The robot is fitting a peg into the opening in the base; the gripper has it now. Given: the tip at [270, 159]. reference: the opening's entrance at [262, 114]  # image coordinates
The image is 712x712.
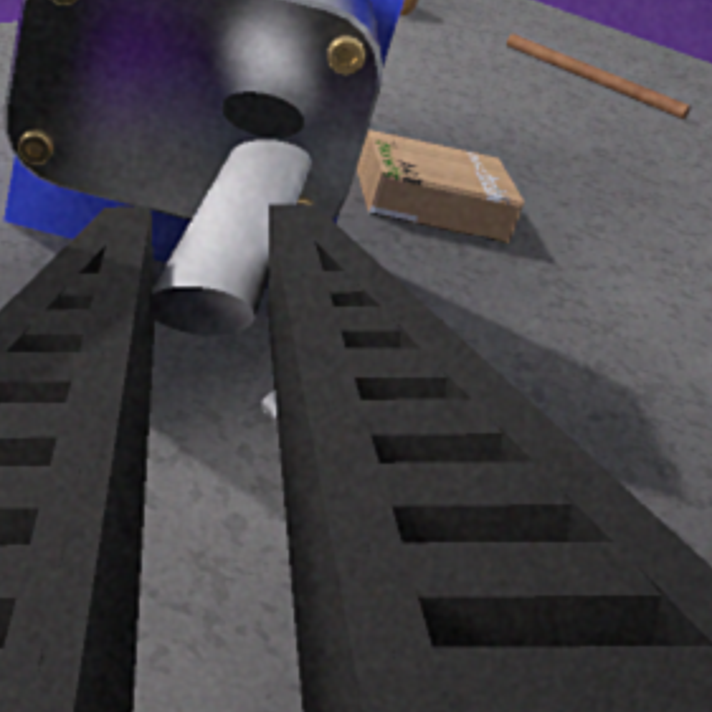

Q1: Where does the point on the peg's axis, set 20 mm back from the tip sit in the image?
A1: [239, 225]
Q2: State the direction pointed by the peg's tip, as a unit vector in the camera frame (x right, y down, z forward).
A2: [0.24, -0.34, 0.91]
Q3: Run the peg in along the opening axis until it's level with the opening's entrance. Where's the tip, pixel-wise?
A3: [274, 128]
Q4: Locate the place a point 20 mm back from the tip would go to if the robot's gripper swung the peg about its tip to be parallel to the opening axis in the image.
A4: [260, 229]
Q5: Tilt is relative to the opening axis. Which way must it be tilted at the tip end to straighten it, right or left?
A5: left
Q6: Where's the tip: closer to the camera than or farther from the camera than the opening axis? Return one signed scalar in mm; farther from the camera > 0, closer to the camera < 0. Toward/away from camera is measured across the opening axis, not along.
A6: +1.6
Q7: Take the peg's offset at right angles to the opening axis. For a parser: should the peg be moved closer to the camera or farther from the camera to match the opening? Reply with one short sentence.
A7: It should be moved closer to the camera.
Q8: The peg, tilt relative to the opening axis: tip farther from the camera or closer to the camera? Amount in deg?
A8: 0 deg
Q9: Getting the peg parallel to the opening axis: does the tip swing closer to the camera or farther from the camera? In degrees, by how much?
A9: 0 deg
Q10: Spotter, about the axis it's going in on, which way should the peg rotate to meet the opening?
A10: Clockwise
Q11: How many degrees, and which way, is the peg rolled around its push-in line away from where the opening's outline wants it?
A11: 14° counterclockwise.
